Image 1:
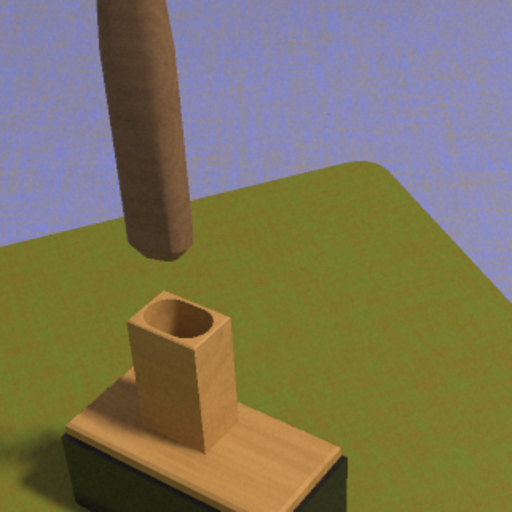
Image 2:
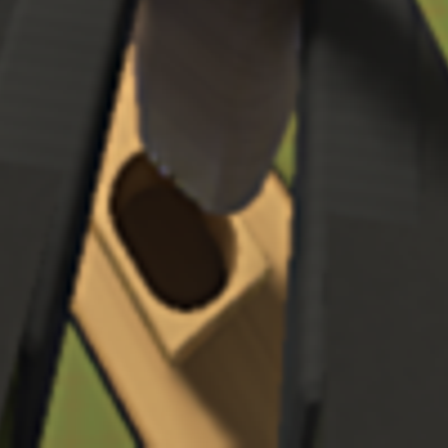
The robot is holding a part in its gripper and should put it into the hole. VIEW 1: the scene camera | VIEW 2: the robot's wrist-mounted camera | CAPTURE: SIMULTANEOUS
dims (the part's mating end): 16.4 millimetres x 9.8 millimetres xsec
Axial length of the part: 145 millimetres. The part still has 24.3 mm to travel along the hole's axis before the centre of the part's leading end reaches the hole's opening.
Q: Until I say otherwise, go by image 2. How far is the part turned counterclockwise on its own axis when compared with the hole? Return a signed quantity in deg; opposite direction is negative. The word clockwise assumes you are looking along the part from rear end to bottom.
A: 16
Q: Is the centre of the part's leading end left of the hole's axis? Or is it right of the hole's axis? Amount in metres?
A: Right, 0.0030 m
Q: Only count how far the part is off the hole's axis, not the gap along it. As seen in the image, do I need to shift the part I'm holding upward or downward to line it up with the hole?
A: downward
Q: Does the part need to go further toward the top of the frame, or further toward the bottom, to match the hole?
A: Further toward the bottom
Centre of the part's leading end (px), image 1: x=162, y=253
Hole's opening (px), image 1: x=178, y=318
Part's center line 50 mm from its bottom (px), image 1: x=137, y=56
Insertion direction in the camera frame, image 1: [0.05, 0.75, 0.66]
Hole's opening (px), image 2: x=172, y=225
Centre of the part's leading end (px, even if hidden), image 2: x=201, y=149
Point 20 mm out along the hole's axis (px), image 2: x=174, y=203
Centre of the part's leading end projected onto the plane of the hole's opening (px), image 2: x=197, y=181
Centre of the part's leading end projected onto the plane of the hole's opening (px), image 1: x=172, y=331
